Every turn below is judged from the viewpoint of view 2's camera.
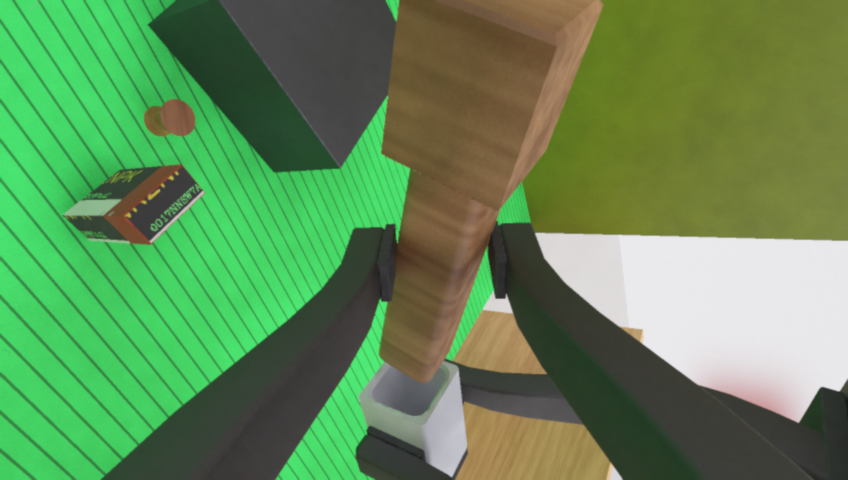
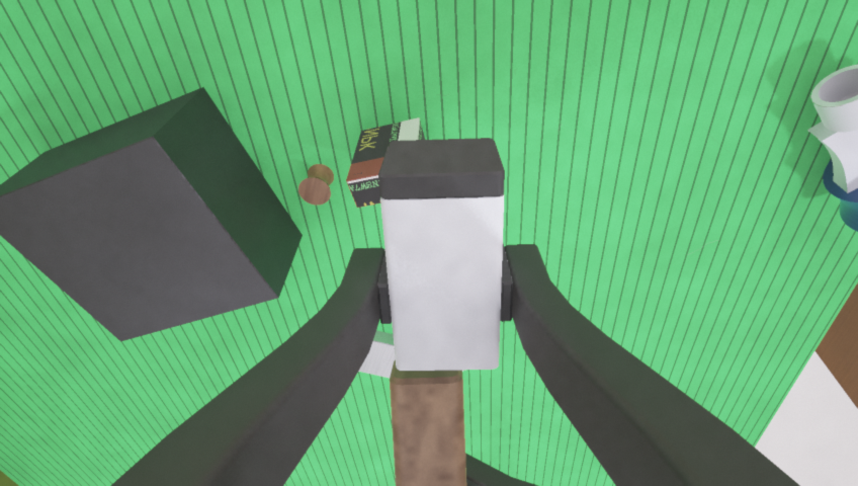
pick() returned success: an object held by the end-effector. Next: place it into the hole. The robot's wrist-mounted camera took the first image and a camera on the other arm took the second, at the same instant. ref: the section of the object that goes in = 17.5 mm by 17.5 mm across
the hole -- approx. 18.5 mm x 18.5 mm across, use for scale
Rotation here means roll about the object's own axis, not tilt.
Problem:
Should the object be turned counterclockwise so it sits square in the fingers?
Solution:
no
